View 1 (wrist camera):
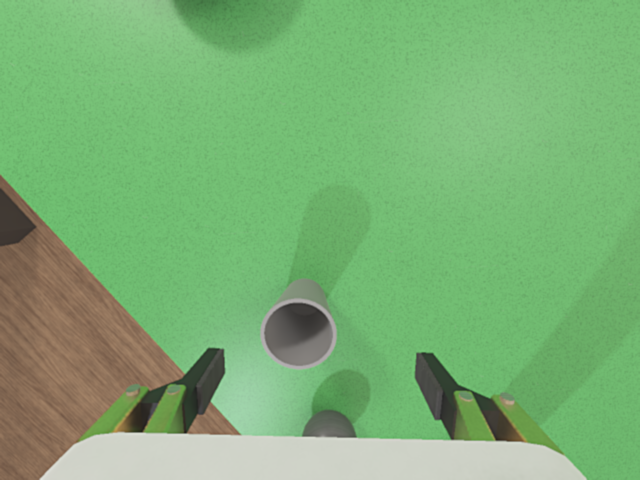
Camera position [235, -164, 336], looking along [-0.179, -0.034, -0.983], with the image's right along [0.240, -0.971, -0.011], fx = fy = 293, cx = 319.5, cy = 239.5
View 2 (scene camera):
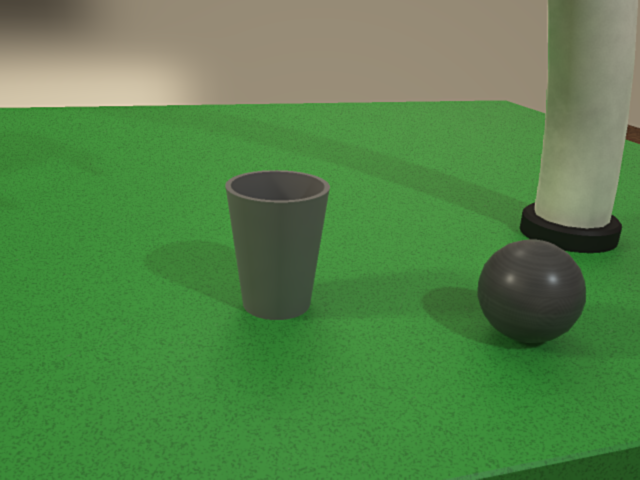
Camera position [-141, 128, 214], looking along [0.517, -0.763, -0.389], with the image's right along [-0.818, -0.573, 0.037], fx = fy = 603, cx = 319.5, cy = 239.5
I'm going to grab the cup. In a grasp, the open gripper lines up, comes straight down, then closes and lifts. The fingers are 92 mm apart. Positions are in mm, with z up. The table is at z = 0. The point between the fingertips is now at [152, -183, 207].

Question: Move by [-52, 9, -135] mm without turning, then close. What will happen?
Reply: It's held firmly, and lifts cleanly.

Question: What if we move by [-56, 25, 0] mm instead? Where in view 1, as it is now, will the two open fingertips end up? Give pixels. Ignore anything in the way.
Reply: [158, 444] and [336, 449]

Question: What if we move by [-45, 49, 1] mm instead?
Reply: [111, 419] and [294, 423]
